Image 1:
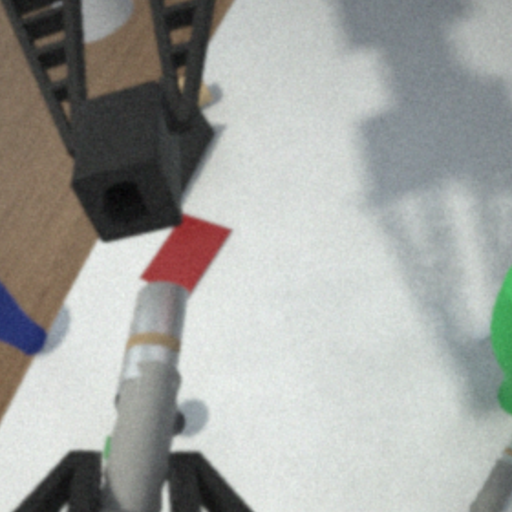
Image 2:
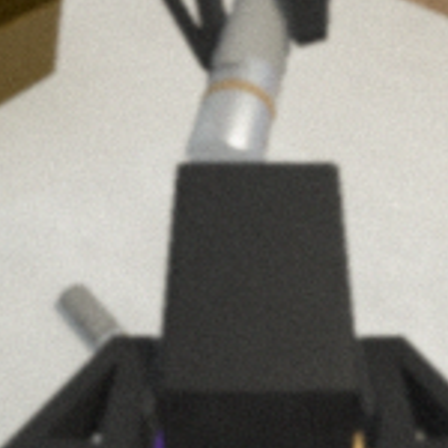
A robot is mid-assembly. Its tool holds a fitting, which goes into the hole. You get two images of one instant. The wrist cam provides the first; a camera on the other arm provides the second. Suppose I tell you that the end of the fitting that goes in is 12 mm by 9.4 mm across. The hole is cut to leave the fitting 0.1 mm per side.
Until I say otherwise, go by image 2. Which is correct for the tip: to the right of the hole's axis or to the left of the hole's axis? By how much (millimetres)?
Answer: 5.0 mm left
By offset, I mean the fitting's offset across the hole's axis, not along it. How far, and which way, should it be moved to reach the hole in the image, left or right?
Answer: 5.0 mm right
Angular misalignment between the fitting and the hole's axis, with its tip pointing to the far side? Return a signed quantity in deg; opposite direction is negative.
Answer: -0.2
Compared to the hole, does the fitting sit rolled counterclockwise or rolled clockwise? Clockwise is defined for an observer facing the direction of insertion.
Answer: Clockwise
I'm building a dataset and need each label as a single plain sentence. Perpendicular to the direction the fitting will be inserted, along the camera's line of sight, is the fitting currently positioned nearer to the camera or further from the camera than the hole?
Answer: It is positioned further from the camera.
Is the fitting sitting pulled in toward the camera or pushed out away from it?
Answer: Pushed out away from the camera, 9.7 mm.
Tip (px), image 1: (166, 299)
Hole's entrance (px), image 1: (127, 203)
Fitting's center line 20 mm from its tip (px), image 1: (150, 387)
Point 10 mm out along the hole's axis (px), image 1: (126, 236)
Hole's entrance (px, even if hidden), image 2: (257, 220)
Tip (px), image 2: (220, 170)
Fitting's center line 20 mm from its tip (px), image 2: (243, 90)
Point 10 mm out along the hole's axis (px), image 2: (257, 167)
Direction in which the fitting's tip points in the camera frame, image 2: [-0.12, 0.56, -0.82]
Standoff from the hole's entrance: 20.2 mm
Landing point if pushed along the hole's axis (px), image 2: (216, 273)
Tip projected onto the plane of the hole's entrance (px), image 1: (165, 229)
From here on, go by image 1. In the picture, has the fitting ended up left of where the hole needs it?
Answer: No
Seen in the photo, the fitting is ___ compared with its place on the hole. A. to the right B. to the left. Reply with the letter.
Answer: A
